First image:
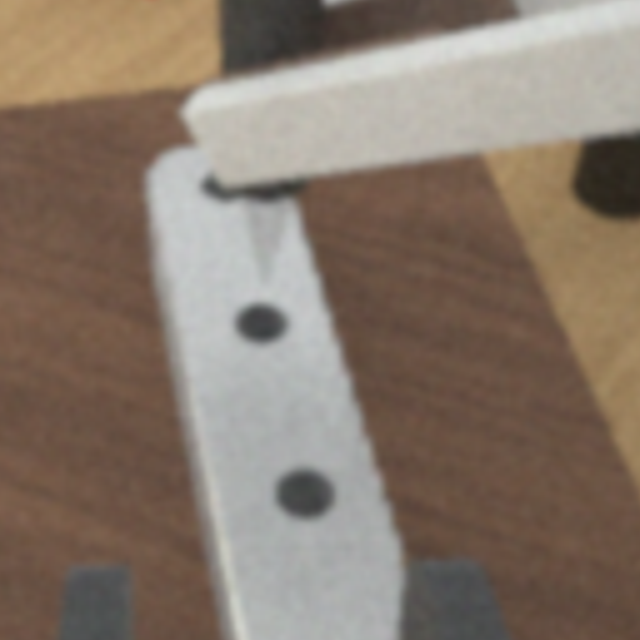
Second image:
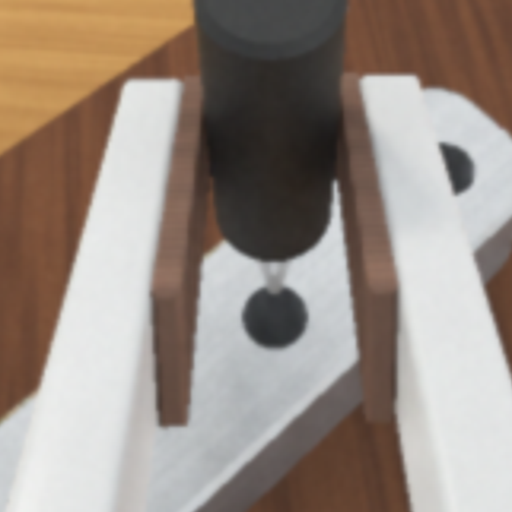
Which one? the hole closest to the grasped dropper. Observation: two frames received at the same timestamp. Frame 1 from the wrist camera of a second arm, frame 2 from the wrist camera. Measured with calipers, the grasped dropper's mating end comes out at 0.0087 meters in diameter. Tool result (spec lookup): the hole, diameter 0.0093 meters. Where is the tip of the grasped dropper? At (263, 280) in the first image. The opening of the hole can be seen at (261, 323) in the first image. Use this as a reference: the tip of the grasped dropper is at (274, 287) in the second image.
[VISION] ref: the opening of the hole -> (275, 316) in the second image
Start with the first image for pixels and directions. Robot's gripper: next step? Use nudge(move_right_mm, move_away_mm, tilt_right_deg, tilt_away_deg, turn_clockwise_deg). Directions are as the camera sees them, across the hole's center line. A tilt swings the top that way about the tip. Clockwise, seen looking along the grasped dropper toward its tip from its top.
nudge(-0.2, 0.1, 0, 0, 0)
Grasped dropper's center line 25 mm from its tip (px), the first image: (266, 162)
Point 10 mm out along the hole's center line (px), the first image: (262, 281)
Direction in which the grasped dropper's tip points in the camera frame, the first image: [0.03, 0.67, 0.74]
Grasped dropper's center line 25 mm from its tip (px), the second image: (273, 200)
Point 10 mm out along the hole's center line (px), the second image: (274, 287)
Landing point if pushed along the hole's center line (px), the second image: (275, 318)
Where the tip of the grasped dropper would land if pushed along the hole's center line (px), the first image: (262, 324)
